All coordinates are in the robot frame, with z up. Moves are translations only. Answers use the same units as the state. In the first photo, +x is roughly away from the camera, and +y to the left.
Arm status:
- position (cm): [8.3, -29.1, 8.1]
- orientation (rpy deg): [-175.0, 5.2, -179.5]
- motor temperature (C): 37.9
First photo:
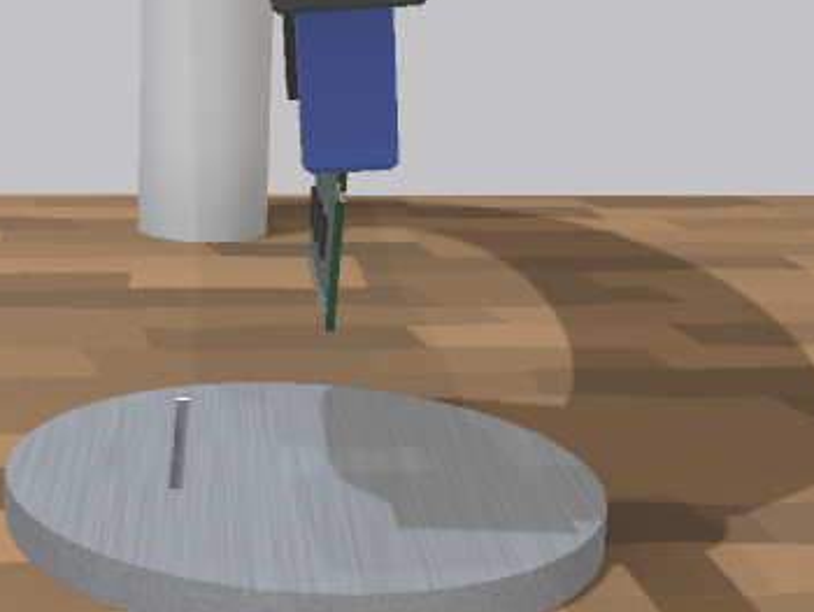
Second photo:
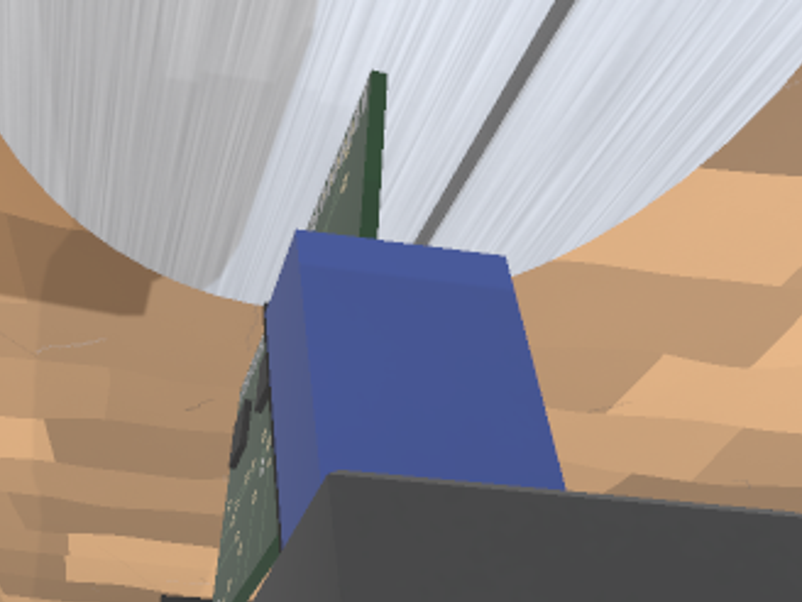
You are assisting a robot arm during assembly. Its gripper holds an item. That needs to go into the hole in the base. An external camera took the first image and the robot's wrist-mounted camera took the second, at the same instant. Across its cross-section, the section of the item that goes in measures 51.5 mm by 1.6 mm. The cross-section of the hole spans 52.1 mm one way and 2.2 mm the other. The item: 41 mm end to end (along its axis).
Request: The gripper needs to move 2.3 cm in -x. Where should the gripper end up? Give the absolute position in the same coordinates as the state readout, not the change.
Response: [6.0, -29.1, 8.1]
